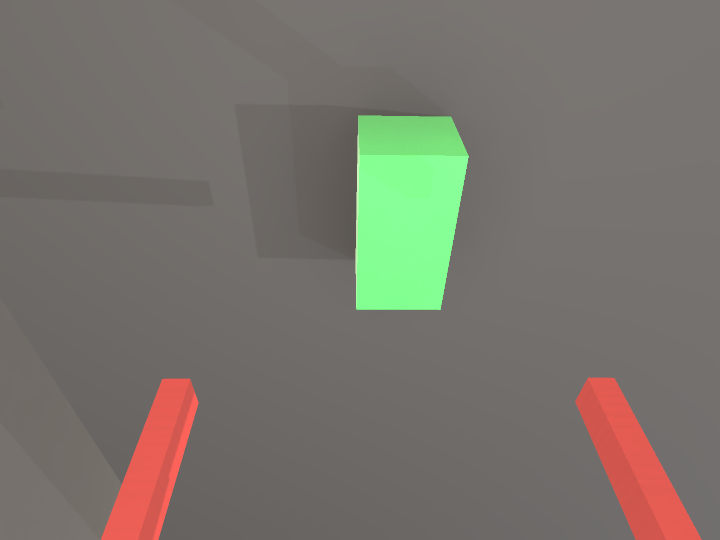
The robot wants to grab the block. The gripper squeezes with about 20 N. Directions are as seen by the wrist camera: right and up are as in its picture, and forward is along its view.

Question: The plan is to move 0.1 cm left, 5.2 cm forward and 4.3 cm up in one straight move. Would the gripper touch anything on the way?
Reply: No.

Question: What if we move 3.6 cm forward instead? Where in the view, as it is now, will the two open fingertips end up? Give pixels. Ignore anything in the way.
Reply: [235, 359] and [526, 359]

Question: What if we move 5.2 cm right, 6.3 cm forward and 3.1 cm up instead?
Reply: [394, 262] and [639, 263]

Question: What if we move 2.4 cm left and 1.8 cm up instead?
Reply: [94, 313] and [482, 314]
